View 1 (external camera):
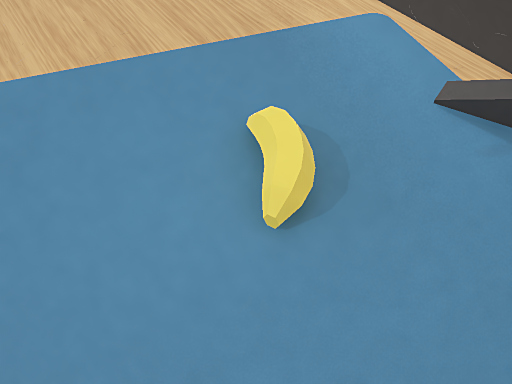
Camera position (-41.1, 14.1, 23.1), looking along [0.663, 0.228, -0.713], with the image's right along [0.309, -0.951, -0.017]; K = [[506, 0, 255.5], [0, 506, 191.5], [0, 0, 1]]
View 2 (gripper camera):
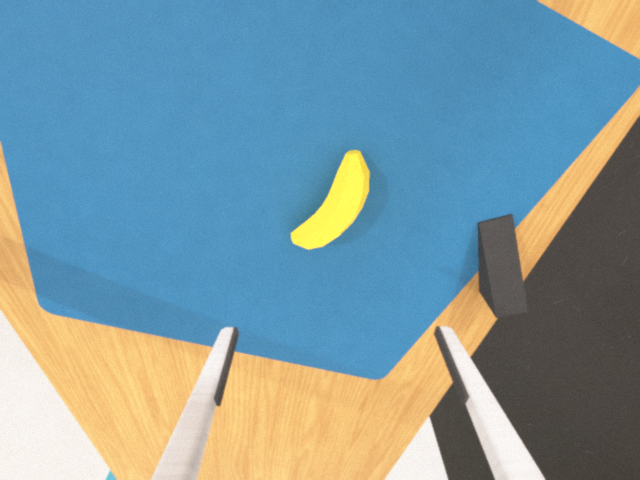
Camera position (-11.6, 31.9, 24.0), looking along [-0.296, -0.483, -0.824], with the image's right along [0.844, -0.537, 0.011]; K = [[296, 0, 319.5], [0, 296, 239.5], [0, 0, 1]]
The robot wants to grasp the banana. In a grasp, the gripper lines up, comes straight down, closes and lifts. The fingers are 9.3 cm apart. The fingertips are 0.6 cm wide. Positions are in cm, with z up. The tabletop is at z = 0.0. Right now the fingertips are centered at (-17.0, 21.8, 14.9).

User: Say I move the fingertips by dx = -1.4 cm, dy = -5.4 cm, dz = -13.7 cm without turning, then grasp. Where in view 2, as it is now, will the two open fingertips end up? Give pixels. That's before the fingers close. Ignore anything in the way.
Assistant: (296, 249) and (393, 249)

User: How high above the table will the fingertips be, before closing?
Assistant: 1.2 cm

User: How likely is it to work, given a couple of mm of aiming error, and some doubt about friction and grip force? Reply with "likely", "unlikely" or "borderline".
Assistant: unlikely

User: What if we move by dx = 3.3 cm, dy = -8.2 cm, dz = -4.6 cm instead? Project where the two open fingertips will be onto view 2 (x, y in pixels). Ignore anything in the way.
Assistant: (367, 323) and (498, 322)

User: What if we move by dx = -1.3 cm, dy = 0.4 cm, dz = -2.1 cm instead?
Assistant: (224, 302) and (396, 301)
